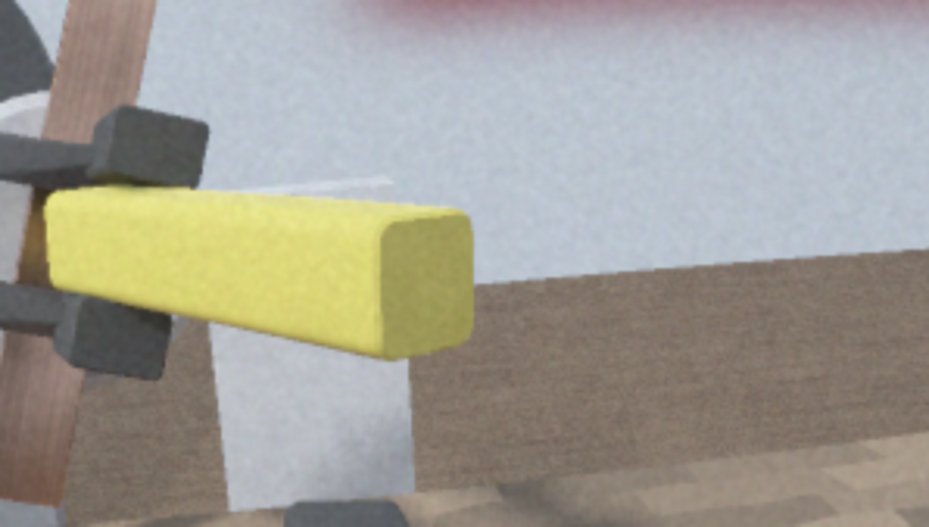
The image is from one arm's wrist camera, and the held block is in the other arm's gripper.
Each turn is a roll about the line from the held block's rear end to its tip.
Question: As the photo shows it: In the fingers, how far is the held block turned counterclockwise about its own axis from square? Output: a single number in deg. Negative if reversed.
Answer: 17
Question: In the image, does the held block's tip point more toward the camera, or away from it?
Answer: toward
